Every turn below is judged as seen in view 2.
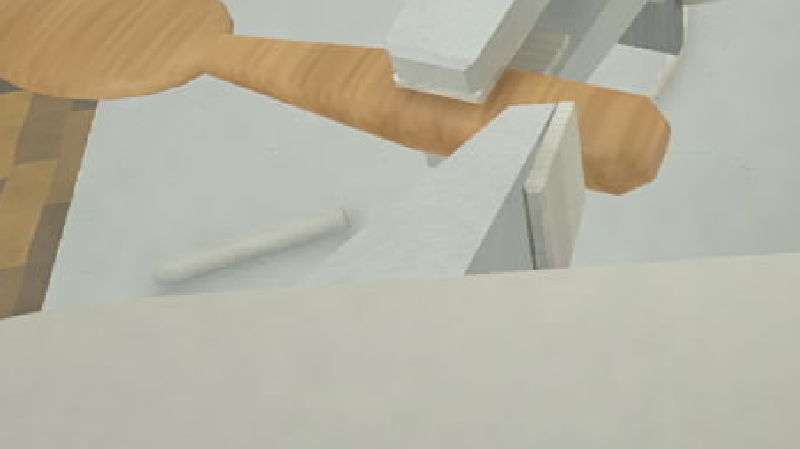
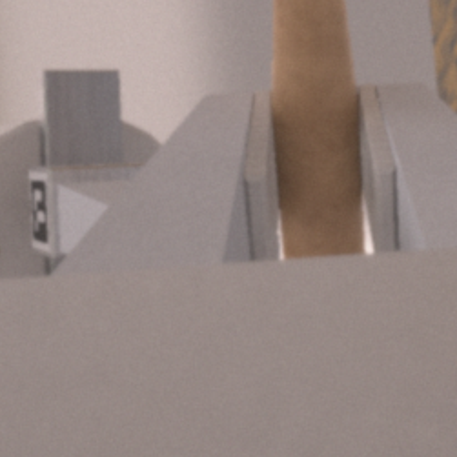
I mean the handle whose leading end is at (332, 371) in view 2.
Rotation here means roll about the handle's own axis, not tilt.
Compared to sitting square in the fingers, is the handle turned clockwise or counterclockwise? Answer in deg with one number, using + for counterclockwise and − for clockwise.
-4
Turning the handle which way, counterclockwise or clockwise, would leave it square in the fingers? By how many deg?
4° counterclockwise
